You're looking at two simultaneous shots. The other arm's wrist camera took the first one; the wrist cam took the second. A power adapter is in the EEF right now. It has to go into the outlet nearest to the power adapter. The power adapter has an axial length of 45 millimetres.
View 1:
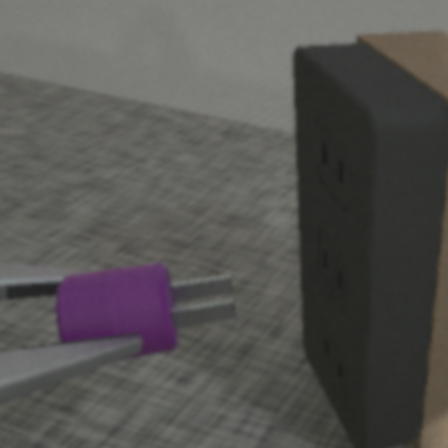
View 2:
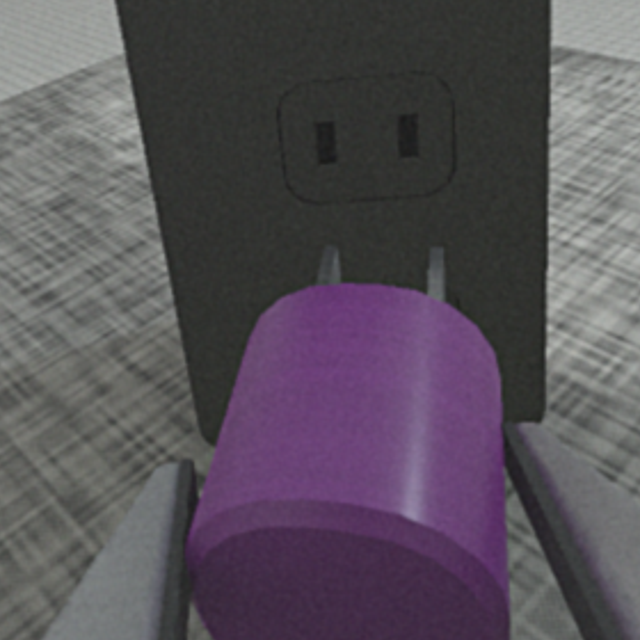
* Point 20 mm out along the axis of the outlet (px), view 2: (377, 209)
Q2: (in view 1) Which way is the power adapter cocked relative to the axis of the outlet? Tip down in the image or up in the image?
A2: Down
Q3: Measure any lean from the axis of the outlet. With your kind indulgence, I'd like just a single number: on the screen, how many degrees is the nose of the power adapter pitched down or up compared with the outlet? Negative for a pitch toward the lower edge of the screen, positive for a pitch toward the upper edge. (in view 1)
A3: -4°
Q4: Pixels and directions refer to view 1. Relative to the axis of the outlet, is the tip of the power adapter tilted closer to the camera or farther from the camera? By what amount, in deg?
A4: Closer, 9 degrees
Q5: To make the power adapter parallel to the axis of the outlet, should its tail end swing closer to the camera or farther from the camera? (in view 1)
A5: Closer
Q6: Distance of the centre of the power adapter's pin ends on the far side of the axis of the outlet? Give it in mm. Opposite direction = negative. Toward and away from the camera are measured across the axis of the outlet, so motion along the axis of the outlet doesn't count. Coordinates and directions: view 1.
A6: 0.6
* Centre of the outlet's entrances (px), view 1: (332, 271)
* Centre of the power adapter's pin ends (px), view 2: (385, 265)
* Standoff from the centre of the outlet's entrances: 31.6 mm
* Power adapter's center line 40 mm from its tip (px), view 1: (86, 319)
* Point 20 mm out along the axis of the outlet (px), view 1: (271, 285)
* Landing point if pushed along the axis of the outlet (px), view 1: (332, 273)
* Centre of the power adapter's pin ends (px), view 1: (233, 296)
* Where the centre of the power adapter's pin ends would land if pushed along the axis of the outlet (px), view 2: (367, 146)
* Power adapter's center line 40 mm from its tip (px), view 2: (346, 568)
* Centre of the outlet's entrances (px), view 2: (366, 141)
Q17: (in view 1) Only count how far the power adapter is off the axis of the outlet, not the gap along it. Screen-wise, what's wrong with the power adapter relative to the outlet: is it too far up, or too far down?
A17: It's too far down on the screen.
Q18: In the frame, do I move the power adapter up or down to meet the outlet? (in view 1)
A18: up
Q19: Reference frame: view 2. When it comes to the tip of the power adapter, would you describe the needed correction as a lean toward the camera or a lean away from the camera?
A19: Away
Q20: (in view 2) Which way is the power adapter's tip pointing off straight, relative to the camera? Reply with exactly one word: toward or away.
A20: toward
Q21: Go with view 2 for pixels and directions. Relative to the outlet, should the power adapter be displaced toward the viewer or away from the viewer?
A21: Toward the viewer
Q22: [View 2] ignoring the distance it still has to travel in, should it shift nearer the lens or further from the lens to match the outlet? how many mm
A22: nearer the lens, 0.9 mm
